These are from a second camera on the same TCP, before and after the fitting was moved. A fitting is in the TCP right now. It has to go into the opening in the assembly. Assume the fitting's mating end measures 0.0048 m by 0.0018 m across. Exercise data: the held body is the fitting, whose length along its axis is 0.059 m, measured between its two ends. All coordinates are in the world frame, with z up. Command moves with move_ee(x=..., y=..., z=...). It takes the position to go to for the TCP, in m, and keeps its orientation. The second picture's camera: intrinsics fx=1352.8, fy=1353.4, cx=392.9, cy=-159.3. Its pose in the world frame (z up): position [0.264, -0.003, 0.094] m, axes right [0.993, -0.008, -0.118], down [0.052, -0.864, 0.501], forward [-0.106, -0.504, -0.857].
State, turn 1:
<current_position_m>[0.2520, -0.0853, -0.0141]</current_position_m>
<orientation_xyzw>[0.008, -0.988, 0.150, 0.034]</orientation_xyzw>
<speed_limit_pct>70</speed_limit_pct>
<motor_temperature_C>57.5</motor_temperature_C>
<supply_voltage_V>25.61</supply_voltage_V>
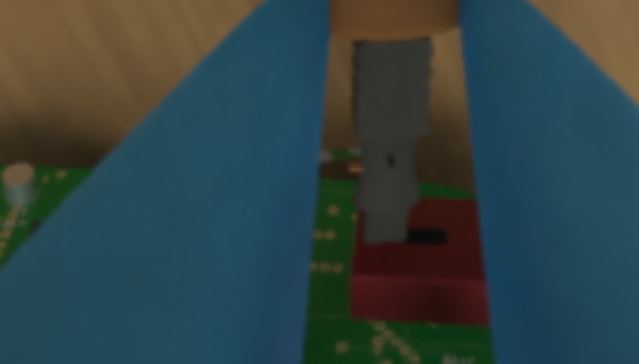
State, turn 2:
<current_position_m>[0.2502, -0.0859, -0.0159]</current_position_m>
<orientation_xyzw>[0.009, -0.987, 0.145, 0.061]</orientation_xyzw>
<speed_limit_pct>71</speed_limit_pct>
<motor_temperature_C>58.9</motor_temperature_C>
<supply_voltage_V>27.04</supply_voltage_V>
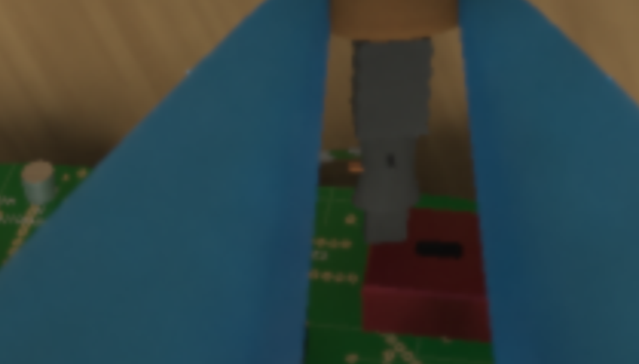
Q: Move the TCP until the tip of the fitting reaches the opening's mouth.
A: move_ee(x=0.2563, y=-0.0875, z=-0.0162)
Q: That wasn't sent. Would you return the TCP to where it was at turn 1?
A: move_ee(x=0.2520, y=-0.0853, z=-0.0141)
